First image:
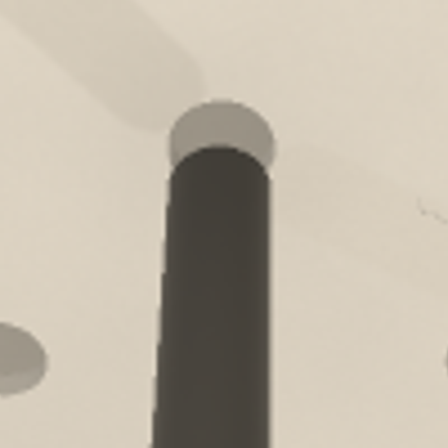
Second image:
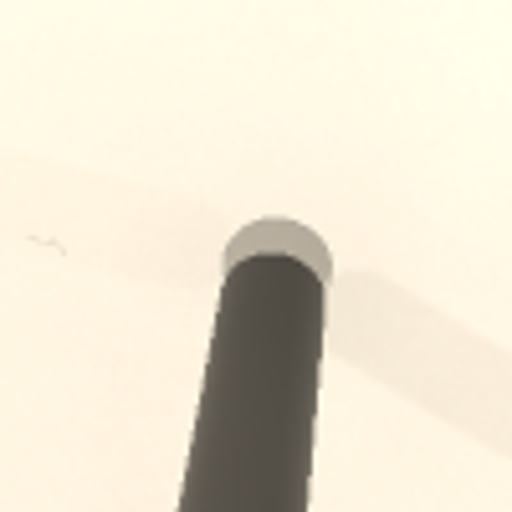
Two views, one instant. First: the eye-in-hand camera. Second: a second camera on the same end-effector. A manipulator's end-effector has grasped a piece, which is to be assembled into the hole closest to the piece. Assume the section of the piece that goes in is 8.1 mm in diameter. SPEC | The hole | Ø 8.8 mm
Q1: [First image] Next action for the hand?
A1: It's lined up and straight, so push it straight in.
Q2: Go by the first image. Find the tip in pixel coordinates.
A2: [219, 189]
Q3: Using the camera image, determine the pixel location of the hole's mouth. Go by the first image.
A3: [221, 148]
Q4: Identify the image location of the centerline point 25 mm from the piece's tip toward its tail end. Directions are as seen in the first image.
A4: [212, 408]
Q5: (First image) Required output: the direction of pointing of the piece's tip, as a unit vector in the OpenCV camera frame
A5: [0.02, -0.77, 0.64]
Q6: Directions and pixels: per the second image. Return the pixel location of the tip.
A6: [272, 300]
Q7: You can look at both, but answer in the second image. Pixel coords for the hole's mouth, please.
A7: [277, 267]
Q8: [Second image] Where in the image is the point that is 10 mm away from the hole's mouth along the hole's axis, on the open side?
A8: [268, 329]
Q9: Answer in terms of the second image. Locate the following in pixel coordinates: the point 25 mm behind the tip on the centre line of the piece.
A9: [246, 485]
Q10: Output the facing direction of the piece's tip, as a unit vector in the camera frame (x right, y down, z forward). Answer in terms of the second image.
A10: [0.10, -0.33, 0.94]
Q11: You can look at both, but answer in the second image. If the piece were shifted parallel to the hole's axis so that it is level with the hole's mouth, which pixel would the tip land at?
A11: [277, 267]
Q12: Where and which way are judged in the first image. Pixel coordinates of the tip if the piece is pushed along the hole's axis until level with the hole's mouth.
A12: [220, 148]
